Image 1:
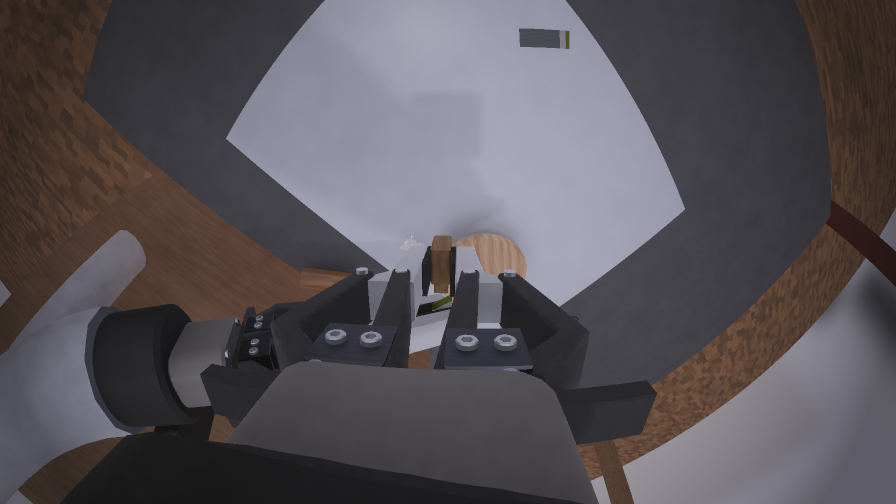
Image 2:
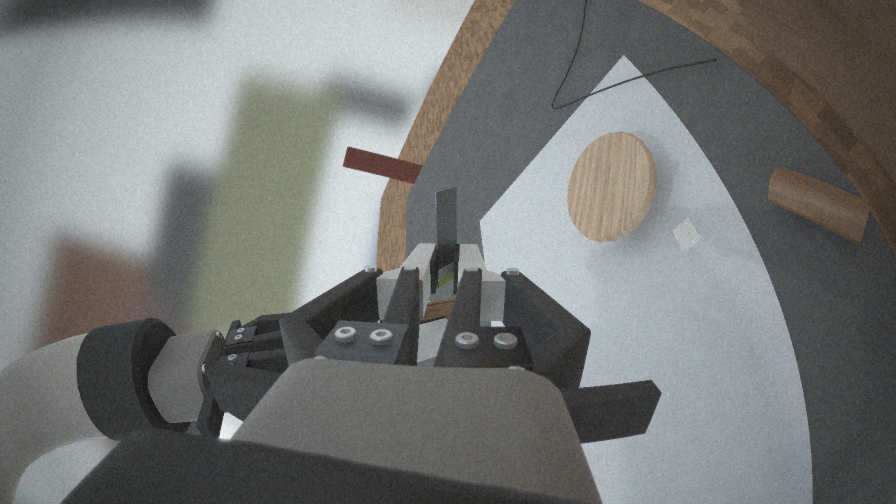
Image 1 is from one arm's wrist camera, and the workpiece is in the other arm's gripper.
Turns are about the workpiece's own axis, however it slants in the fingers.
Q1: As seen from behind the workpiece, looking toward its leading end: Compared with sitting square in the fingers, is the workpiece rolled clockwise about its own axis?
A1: Yes
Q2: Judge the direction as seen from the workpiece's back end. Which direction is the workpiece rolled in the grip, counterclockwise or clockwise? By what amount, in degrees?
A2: Clockwise, 30 degrees
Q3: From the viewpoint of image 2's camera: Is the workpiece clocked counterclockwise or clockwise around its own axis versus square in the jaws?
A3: Clockwise
